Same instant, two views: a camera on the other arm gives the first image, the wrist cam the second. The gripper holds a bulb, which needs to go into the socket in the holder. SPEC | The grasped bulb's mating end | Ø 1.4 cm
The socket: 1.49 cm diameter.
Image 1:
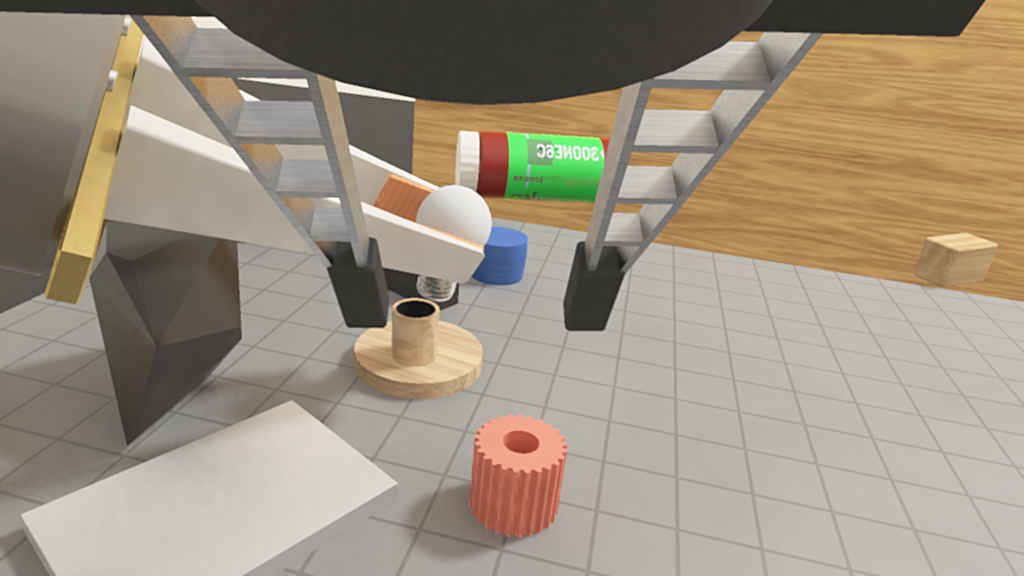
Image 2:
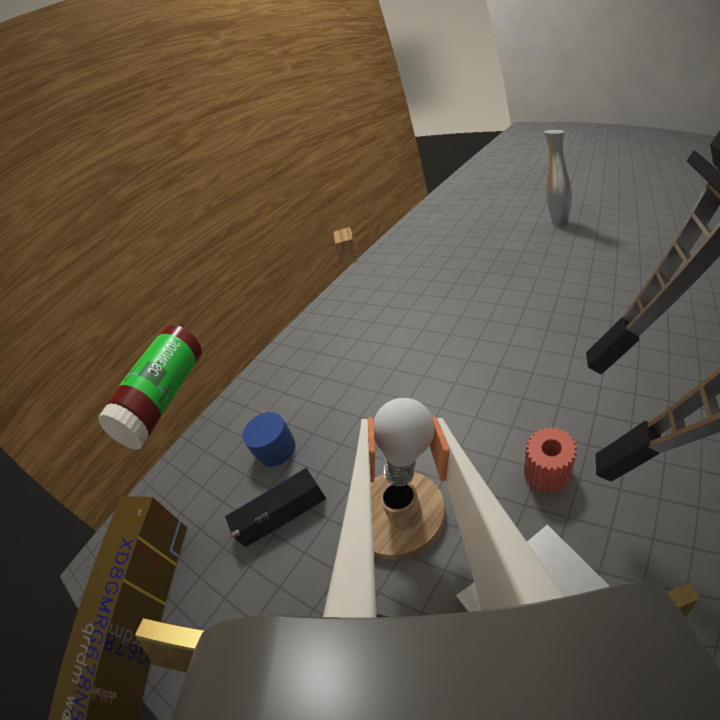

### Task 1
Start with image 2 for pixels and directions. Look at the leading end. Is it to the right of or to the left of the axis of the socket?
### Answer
Right

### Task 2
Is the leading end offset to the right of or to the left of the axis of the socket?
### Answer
Right

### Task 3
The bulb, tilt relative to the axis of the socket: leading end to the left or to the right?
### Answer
Left

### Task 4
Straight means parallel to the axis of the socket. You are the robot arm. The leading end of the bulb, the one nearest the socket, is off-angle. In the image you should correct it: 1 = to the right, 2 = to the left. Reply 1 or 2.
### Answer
1

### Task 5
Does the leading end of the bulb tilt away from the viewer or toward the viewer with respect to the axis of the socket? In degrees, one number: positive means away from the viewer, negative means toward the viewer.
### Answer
-3

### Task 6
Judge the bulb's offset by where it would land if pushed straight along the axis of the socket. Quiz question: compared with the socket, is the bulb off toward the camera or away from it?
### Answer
Away from it

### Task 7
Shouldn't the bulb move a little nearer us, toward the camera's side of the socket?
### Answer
Yes

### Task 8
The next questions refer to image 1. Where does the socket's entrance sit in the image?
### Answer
(415, 308)

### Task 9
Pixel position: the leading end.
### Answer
(434, 290)

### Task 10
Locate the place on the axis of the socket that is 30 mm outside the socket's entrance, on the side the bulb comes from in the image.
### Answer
(419, 233)

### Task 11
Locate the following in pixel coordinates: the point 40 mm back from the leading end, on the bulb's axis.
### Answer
(461, 198)

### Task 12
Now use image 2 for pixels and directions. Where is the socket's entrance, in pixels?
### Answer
(398, 495)

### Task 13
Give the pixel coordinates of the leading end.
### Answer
(398, 475)

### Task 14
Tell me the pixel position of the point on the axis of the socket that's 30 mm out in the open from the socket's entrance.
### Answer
(384, 460)

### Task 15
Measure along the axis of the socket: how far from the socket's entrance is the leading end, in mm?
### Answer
8.2 mm

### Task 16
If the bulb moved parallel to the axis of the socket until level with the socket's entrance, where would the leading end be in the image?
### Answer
(402, 484)

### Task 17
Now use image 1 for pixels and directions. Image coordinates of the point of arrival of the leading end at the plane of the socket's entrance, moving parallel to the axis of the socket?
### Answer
(433, 310)
